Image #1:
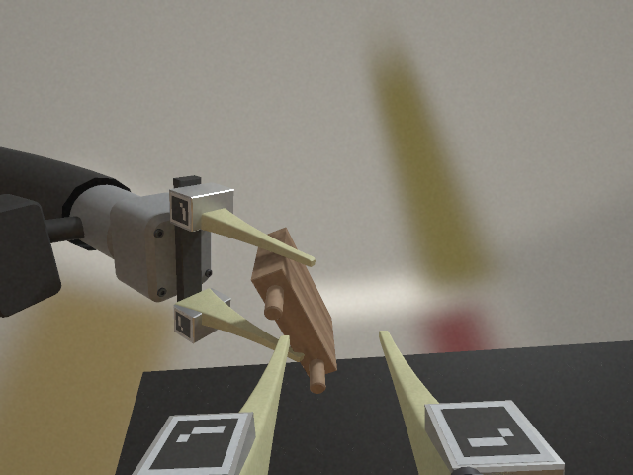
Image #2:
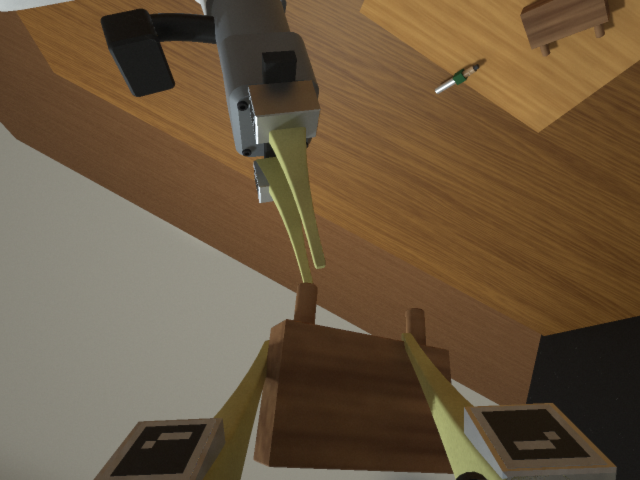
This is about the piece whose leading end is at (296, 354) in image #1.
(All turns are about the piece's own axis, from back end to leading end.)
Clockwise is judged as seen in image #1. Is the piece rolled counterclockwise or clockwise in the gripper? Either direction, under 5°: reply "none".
counterclockwise
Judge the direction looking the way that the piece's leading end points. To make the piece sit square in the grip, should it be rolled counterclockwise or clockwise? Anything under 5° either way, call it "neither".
counterclockwise
